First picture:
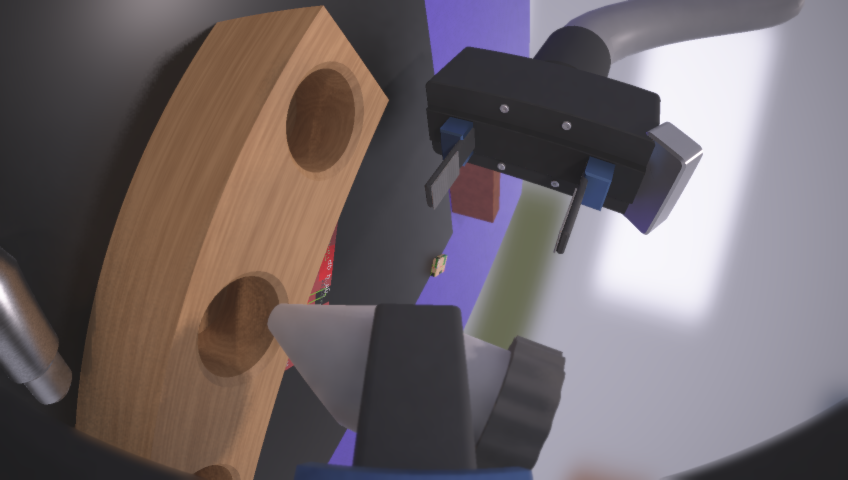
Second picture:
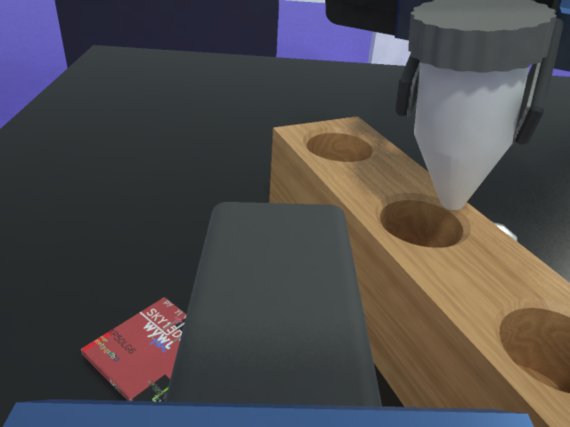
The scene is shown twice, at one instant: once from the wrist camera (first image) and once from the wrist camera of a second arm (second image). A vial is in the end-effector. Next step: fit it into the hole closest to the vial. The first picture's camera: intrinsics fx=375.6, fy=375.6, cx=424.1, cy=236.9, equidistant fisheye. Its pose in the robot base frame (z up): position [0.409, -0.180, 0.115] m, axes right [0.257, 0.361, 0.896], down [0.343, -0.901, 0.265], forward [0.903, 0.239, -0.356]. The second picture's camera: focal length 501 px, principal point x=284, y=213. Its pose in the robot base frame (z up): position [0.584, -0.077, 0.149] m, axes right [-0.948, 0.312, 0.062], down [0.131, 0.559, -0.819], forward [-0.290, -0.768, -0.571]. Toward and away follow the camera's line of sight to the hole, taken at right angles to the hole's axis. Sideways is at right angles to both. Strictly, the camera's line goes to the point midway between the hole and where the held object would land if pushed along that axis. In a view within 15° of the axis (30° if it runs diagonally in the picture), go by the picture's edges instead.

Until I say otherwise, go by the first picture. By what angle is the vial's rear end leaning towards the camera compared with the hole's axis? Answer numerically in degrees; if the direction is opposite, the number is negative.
-7

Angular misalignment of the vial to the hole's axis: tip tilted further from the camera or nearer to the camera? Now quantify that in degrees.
nearer, 7°

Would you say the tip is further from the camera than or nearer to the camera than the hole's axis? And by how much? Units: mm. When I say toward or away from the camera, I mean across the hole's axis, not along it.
nearer, 5.3 mm

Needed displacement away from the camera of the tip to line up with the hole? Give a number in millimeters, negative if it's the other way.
+5.3

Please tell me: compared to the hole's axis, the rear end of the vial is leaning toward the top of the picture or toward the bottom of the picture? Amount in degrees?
down, 1°

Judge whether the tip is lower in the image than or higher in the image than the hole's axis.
higher
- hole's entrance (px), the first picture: x=246, y=331
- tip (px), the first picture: x=277, y=317
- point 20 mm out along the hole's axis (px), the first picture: x=302, y=364
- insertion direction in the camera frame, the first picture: [-0.90, -0.26, 0.36]
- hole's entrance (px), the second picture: x=422, y=218
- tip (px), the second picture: x=452, y=203
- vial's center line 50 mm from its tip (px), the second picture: x=474, y=55
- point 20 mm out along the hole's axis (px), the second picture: x=435, y=169
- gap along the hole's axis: 10.9 mm
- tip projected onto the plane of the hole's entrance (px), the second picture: x=444, y=229
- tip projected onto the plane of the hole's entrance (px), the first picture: x=248, y=300
